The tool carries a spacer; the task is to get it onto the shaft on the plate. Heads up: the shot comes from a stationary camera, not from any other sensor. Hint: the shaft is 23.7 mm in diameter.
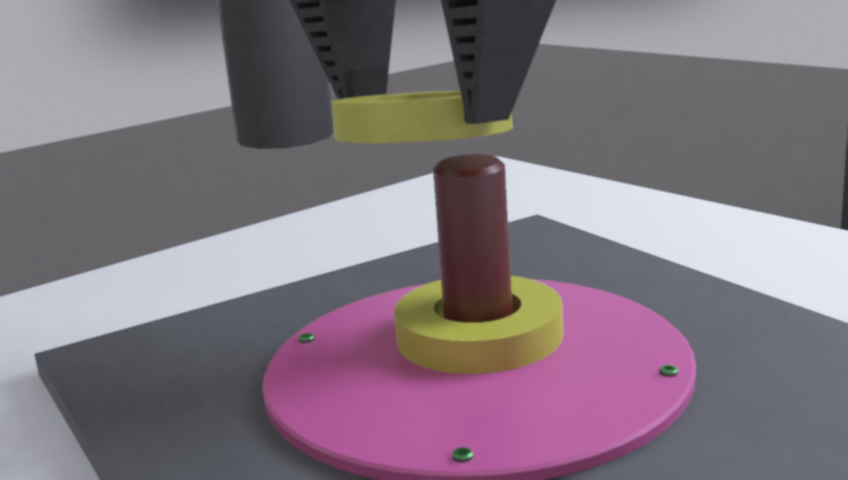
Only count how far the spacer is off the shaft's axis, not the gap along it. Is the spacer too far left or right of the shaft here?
left
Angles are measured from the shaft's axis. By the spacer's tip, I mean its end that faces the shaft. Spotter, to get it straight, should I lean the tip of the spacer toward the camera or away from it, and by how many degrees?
Away from the camera, 8°
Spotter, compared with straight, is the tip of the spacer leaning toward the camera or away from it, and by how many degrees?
Toward the camera, 8°
